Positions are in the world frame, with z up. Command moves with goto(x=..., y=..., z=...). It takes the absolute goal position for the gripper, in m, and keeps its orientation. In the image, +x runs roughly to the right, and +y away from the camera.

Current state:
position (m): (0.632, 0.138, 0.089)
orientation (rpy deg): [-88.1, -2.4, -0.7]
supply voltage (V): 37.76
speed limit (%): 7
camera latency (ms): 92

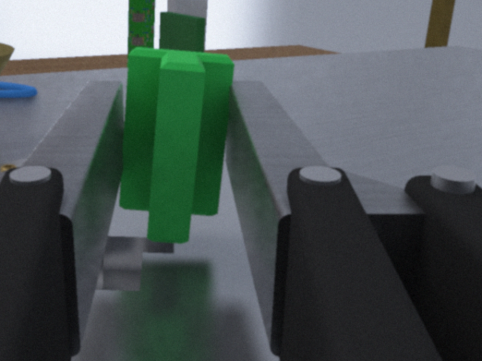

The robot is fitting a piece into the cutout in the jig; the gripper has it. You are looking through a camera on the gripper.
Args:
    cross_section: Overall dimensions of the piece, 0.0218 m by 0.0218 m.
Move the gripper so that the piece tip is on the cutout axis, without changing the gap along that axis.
goto(x=0.623, y=0.134, z=0.089)
